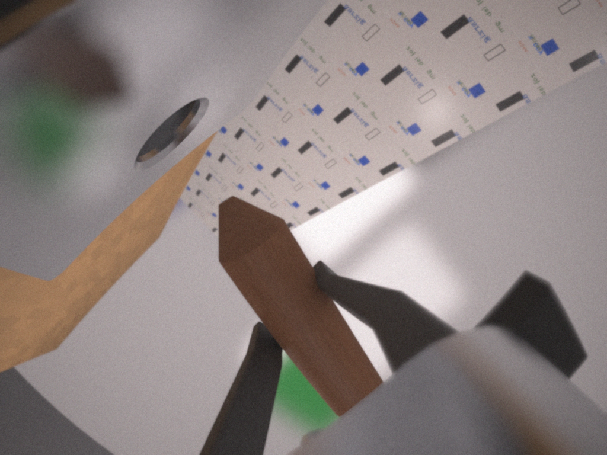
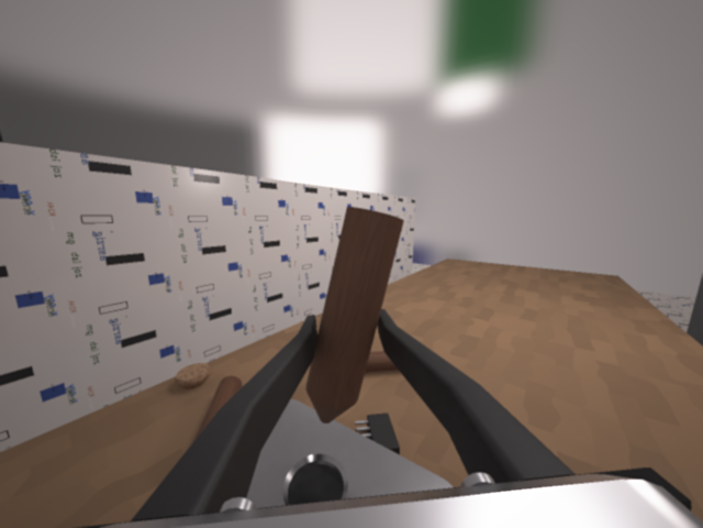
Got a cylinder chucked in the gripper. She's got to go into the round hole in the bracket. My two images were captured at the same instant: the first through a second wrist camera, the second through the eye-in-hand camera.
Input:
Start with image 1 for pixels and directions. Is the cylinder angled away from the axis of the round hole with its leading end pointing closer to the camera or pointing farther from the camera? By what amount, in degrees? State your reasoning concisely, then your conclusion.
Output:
If it were straight, the cylinder would be seen about 89° from end-on
It's seen about 95° from end-on
Its tail end leans 95 - 89 = 6° farther from the camera, so its leading end points closer to the camera
Answer: Closer, 6°
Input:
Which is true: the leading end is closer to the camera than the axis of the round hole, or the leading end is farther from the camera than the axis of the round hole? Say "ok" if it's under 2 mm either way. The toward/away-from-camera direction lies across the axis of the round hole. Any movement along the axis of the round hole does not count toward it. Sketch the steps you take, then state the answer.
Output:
Image 1: leading end at x=225, y=200, round hole at x=172, y=135
Image 2: leading end at x=325, y=419, round hole at x=316, y=483
Let g be the gap along the axis, d the offset away from image 1's camera, and s the offset downward in image 1
s ≈ 2.2 mm
In image 1 it looks 28.4 mm out along the axis: 0.96 g + 0.27 d = 28.4
In image 2 it looks 24.2 mm out along the axis: 0.62 g + 0.74 d - 0.25 s = 24.2
Solving: g = 26.4 mm, d = 11.3 mm
Answer: Farther
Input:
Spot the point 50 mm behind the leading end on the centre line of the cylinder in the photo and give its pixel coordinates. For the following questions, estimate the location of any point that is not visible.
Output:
x=298, y=312
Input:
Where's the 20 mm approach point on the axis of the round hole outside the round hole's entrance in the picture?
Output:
x=215, y=180
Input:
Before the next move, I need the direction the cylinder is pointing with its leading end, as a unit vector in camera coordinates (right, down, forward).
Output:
[-0.49, -0.83, -0.28]
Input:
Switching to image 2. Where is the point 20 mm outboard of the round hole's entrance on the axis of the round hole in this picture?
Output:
x=315, y=448
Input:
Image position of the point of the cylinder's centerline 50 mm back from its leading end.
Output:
x=347, y=326
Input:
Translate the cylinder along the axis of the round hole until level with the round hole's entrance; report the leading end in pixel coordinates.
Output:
x=326, y=462
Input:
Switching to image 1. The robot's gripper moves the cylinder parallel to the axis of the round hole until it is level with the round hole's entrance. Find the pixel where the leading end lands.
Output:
x=173, y=146
